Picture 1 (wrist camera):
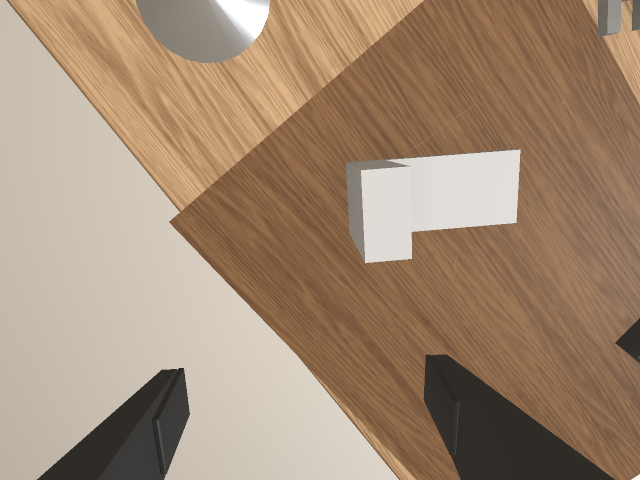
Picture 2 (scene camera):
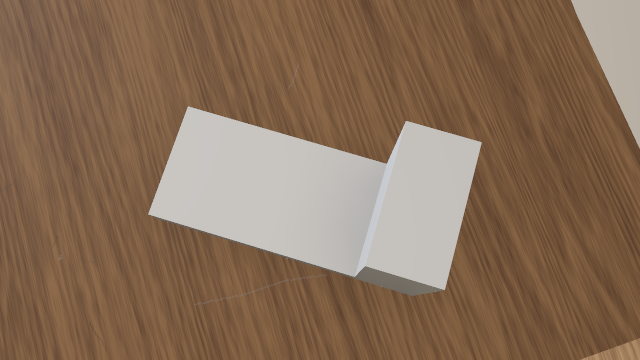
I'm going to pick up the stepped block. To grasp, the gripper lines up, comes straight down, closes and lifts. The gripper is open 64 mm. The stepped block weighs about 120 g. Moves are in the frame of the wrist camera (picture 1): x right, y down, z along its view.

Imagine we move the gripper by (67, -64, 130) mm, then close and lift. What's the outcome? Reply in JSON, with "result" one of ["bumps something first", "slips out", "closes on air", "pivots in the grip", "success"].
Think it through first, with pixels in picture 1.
Open fingertips: (372, 200) and (478, 196)
Their height above the table: 47 mm
Way in: a finger hits the stepped block at (378, 193).
Answer: {"result": "bumps something first"}
